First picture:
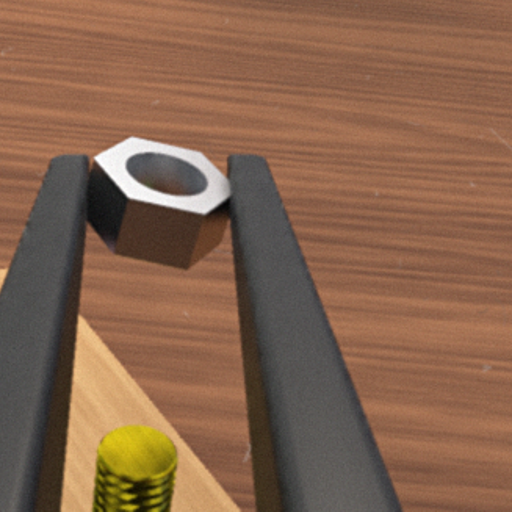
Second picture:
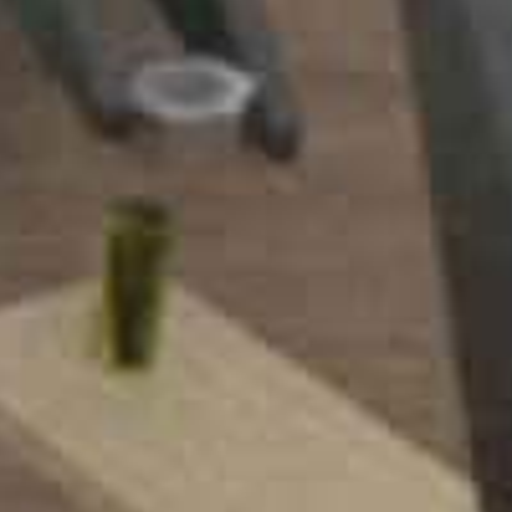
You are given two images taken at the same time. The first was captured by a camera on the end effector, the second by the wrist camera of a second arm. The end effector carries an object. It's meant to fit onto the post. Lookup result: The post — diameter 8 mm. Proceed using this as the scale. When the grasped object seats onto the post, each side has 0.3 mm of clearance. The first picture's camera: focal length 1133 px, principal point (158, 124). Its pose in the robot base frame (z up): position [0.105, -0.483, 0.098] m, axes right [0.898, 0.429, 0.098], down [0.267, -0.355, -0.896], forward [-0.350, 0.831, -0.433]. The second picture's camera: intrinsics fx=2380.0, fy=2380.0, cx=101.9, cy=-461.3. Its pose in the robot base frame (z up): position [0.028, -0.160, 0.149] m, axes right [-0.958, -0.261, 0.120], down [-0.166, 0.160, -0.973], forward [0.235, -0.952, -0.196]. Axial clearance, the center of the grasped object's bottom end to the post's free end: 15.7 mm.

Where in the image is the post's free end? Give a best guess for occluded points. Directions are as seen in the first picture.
(138, 450)
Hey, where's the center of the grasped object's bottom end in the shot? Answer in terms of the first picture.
(150, 230)
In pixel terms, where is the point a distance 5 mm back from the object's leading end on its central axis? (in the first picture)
(162, 189)
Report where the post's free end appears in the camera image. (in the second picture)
(140, 215)
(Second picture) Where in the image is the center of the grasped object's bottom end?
(189, 147)
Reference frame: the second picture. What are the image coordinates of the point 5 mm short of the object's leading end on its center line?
(189, 104)
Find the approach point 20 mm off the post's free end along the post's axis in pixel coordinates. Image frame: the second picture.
(162, 49)
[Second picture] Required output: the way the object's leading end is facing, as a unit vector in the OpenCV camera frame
[0.02, 0.97, 0.23]
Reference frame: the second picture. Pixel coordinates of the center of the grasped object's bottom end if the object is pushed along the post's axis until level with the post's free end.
(171, 283)
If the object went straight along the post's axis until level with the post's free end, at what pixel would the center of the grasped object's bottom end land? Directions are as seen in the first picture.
(136, 354)
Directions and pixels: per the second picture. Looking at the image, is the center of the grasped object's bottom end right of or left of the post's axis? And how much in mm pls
right, 4.3 mm
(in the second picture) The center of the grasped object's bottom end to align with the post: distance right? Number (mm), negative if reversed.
-4.3
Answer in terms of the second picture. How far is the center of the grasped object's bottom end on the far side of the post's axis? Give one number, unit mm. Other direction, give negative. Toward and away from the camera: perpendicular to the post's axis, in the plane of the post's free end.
-14.2
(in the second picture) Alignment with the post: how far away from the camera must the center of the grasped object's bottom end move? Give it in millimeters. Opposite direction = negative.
14.2
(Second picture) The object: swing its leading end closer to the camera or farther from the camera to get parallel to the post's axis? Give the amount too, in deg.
closer, 2.4°
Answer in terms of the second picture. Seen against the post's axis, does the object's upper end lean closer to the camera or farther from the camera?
closer
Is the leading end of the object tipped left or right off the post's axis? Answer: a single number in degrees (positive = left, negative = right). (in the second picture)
-8.1
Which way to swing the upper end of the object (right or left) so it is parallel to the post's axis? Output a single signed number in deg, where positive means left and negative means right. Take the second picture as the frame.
-8.1
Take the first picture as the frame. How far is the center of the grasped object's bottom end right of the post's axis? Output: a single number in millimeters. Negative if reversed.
-1.3
